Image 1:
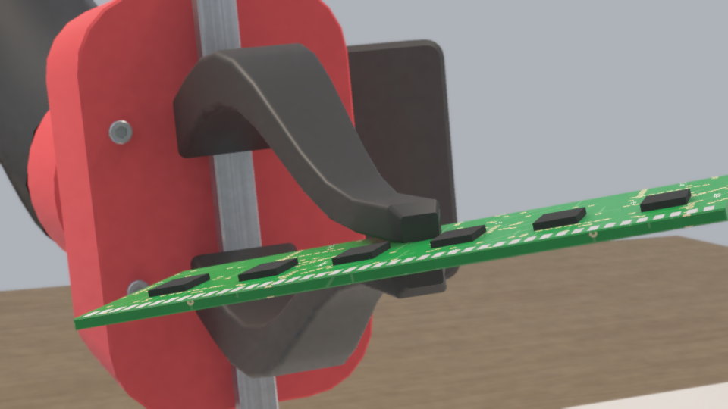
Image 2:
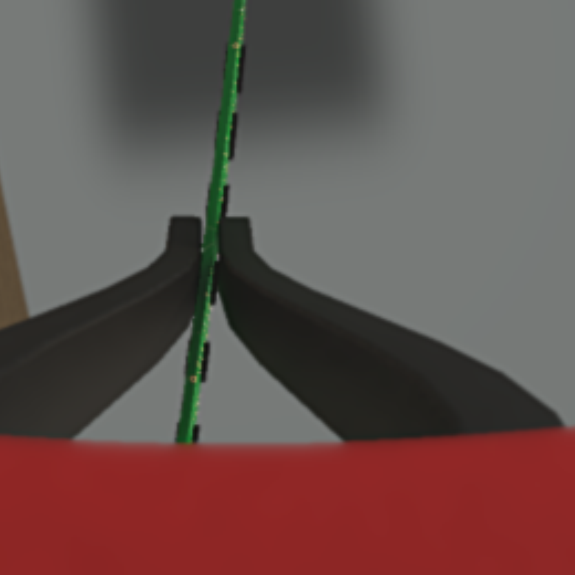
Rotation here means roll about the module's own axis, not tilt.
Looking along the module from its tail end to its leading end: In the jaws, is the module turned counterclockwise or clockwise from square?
clockwise

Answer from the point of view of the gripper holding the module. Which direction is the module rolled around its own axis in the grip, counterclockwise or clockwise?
clockwise

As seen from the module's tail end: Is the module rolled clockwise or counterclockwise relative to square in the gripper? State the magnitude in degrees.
clockwise, 7 degrees

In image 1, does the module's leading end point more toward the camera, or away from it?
toward

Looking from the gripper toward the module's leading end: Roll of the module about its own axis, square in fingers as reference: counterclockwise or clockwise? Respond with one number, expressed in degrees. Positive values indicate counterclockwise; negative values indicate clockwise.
-7
